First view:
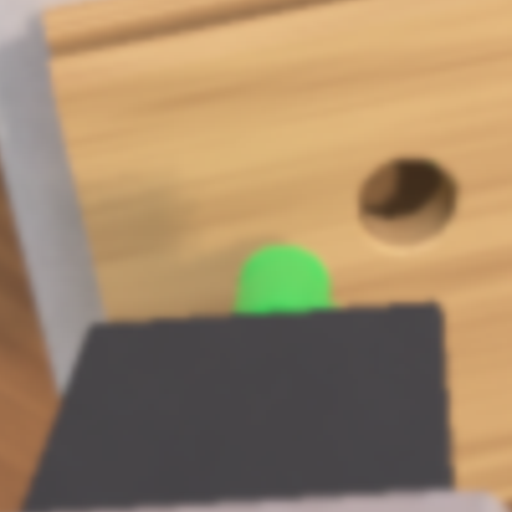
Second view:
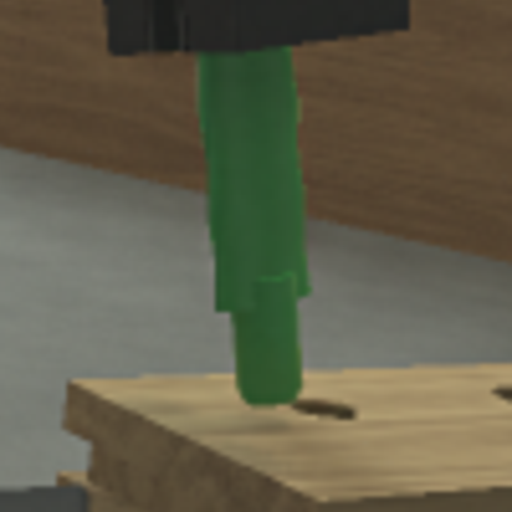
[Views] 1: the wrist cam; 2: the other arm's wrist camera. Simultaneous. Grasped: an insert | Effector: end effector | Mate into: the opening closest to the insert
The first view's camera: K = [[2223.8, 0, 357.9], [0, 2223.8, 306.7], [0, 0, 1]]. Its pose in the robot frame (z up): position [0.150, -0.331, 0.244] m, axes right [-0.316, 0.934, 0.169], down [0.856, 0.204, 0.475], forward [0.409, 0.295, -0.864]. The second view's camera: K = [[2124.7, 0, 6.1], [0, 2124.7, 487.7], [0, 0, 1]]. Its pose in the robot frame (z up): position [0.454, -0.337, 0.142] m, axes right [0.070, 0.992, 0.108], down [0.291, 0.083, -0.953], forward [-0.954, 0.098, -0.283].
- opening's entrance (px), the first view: (408, 205)
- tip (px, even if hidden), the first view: (285, 281)
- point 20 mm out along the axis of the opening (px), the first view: (459, 324)
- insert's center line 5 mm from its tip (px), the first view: (282, 304)
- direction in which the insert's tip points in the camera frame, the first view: [0.01, -0.37, 0.93]
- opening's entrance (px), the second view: (325, 408)
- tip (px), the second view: (271, 400)
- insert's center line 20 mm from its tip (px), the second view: (257, 224)
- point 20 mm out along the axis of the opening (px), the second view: (351, 240)
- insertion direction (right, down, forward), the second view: [-0.11, 0.95, 0.28]
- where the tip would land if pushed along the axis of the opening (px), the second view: (268, 420)
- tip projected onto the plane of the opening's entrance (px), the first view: (281, 268)
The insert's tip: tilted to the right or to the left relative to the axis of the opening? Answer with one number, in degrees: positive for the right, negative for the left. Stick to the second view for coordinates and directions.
12
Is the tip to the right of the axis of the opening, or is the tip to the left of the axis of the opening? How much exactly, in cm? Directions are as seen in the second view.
0.6 cm left
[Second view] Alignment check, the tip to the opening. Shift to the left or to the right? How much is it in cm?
0.6 cm right
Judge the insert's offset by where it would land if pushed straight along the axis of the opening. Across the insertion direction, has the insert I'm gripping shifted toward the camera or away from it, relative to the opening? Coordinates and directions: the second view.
It has shifted toward the camera.
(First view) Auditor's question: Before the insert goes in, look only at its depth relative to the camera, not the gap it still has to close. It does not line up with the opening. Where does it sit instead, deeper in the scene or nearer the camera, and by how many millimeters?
Deeper in the scene, 1 mm
